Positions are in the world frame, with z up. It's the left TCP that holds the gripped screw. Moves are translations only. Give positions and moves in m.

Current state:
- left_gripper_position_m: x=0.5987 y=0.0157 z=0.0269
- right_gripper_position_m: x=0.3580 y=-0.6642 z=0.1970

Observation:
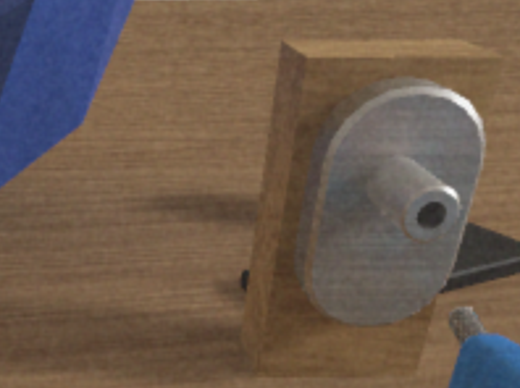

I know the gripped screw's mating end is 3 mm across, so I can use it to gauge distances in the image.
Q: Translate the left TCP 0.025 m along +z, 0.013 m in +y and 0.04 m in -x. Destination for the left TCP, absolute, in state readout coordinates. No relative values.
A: x=0.5587 y=0.0287 z=0.0519
